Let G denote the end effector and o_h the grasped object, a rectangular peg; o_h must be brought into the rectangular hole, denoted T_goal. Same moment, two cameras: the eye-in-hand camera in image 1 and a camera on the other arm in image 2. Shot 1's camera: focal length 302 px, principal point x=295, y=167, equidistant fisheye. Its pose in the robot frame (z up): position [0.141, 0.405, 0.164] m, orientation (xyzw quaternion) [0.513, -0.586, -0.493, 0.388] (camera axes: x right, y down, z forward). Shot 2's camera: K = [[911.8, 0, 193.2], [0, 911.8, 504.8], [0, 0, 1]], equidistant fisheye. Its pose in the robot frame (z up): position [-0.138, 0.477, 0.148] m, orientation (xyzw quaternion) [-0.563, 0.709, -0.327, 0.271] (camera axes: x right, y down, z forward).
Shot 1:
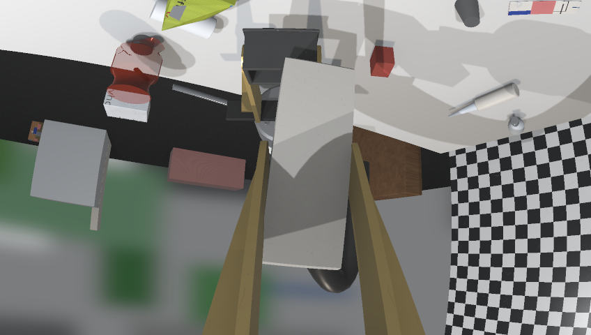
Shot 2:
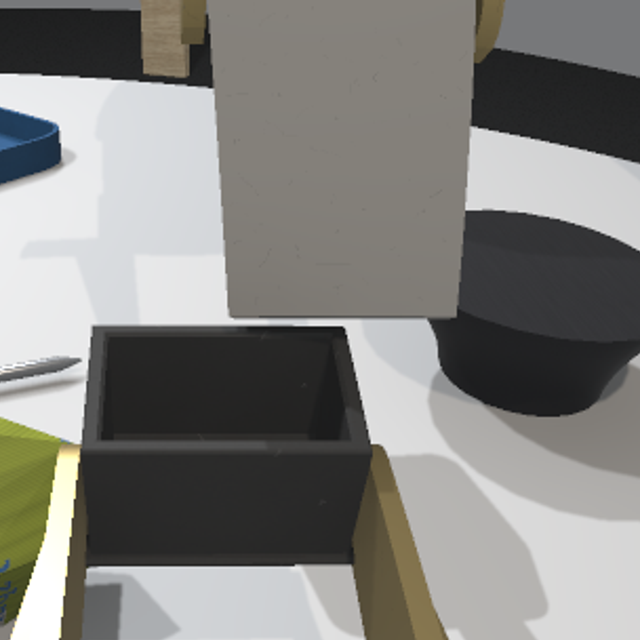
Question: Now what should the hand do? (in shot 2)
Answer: Swing the rectangular peg's tail end 7° to the right and 8° nearer to the camera, pivoting on its tip. Turn it 6° anticlockwise, as seen from its tail end. Shift the rectangular peg 17 mm to the left and 24 mm nearer to the camera. Then push it straight in.

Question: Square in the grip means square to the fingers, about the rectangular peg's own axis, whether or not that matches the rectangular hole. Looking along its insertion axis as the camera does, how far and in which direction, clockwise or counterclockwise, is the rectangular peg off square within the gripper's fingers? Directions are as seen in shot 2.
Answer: It's 6° clockwise off square in the fingers.
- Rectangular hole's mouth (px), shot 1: x=280, y=77
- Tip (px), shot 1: x=316, y=72
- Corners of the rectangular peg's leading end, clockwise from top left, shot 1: x=287, y=57, x=352, y=68, x=341, y=86, x=283, y=76
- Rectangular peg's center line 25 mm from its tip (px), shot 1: x=312, y=113
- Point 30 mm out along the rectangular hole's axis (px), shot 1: x=278, y=124
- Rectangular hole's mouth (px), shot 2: x=223, y=382
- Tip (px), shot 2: x=339, y=288
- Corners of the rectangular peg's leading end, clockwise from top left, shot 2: x=241, y=262, x=430, y=262, x=447, y=319, x=236, y=319
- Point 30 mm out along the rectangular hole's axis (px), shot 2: x=233, y=219
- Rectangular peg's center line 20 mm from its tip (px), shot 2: x=340, y=181
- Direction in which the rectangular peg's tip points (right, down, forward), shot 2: [0.07, 0.76, 0.65]
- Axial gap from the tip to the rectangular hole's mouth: 4 mm
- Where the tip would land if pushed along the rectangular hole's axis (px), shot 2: x=336, y=304
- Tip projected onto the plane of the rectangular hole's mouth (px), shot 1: x=316, y=66

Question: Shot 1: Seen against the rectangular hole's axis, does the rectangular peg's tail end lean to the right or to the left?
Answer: Left

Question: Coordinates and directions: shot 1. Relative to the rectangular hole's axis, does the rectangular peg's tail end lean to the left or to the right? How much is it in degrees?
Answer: 5° left
